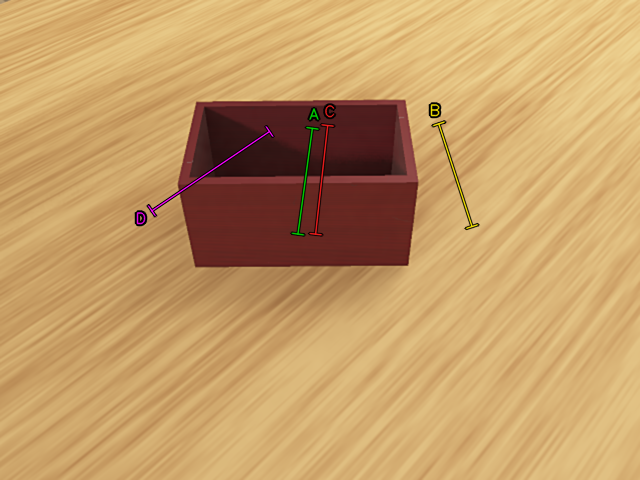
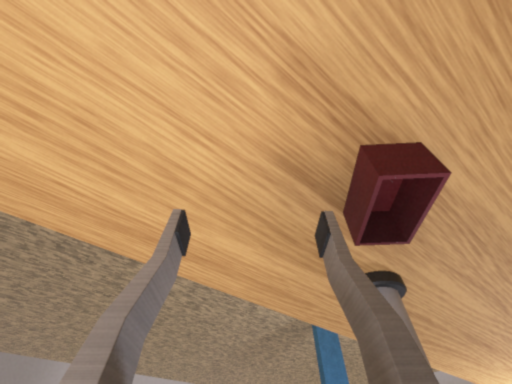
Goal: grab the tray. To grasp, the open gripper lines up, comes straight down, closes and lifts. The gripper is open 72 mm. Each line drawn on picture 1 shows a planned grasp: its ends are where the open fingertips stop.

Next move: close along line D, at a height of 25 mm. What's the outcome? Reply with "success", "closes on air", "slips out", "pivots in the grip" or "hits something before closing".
slips out
